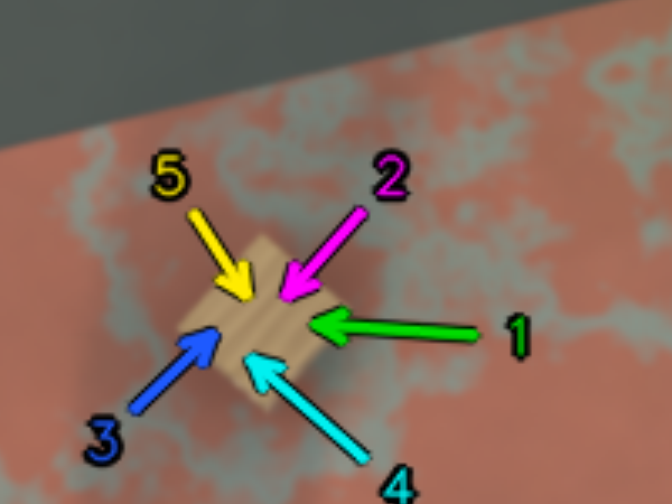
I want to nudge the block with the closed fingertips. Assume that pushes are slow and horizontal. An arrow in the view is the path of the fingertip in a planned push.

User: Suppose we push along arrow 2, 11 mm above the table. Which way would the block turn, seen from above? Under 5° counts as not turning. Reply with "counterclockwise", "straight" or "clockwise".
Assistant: straight
